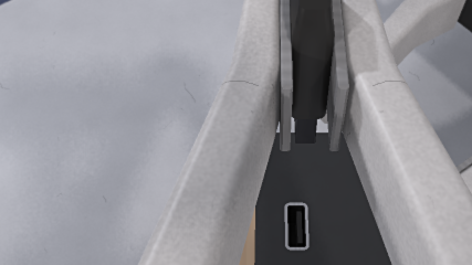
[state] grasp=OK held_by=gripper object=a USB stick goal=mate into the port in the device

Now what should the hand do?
It's lined up and straight, so guide it straight in.
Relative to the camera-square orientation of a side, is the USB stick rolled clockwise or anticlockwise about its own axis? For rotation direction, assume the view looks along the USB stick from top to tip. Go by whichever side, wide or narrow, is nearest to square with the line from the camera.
Anticlockwise
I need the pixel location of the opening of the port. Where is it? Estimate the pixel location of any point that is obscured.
(296, 225)
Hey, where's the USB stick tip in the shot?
(304, 121)
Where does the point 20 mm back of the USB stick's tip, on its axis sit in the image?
(307, 66)
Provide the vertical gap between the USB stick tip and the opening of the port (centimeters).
5.49
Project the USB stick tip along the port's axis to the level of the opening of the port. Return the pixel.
(296, 226)
